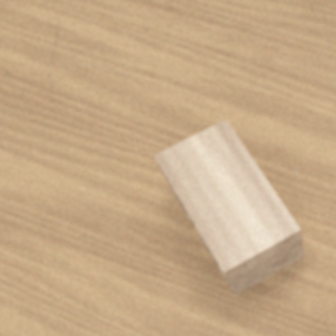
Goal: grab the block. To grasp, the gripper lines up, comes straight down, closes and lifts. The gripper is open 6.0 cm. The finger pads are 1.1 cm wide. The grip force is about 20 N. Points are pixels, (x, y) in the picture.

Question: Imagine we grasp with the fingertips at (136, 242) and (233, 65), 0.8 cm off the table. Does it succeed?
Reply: No.
